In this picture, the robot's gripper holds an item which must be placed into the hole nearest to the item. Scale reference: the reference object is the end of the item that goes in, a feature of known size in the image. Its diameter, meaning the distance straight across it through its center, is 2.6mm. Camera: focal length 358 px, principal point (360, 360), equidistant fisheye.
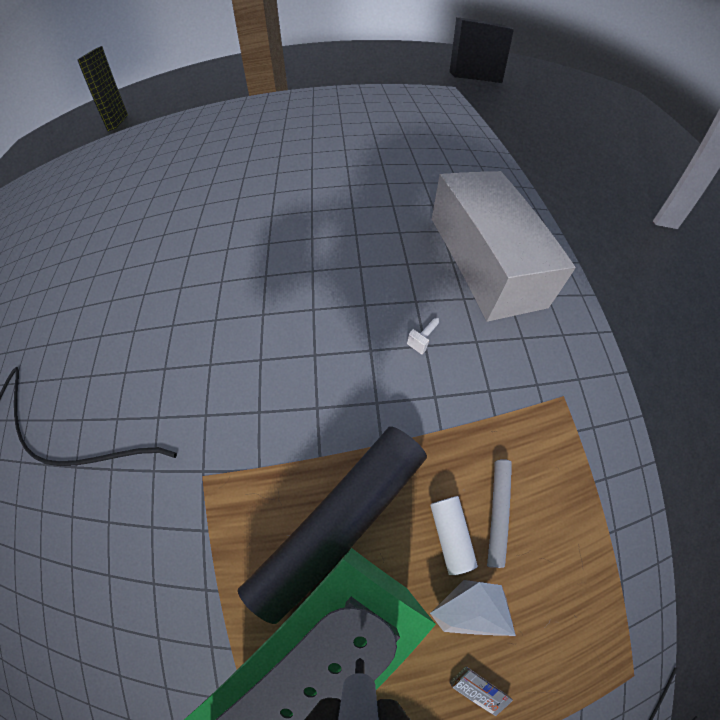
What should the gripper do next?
Shift the item 3.5 mm closer to the camera. Then push it straight in.
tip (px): (360, 658)
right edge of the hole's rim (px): (367, 642)
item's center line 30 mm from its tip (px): (359, 698)
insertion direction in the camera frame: [0.01, 0.46, 0.89]
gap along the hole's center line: 7.0 mm
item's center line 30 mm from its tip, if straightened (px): (359, 698)
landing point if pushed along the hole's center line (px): (360, 651)
